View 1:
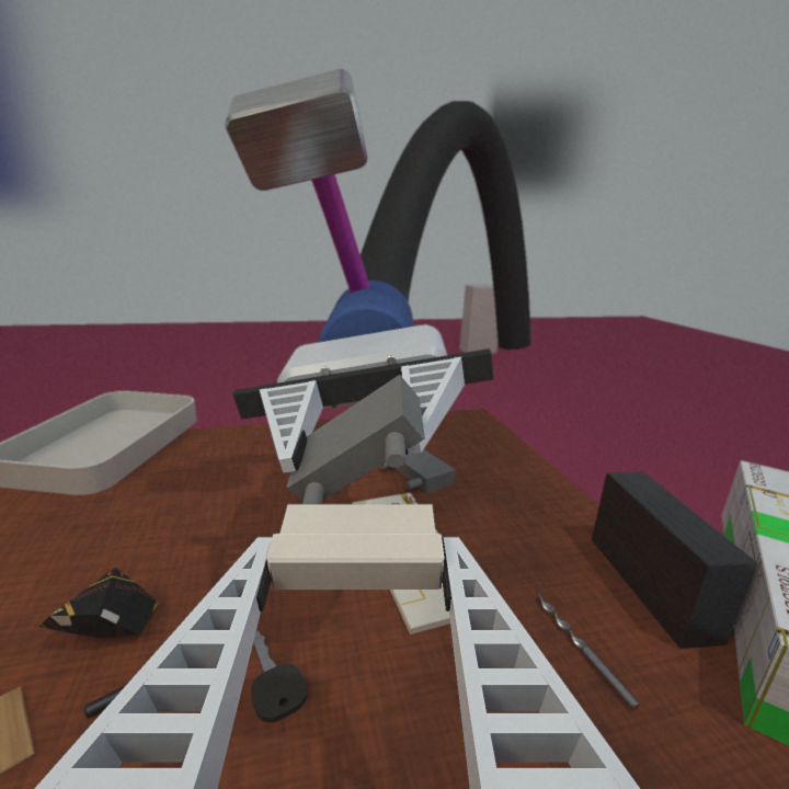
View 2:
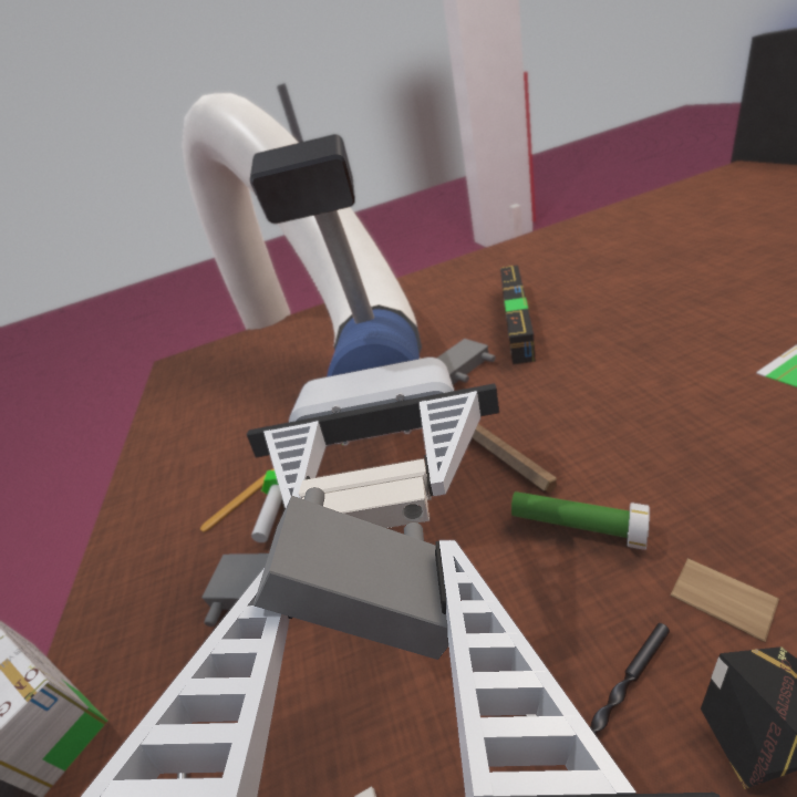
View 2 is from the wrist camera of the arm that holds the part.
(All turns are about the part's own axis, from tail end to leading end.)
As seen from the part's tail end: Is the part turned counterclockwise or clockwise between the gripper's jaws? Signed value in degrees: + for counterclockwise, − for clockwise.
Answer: -27
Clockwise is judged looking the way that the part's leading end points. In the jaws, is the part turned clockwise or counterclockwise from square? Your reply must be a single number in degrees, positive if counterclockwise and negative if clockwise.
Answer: -27
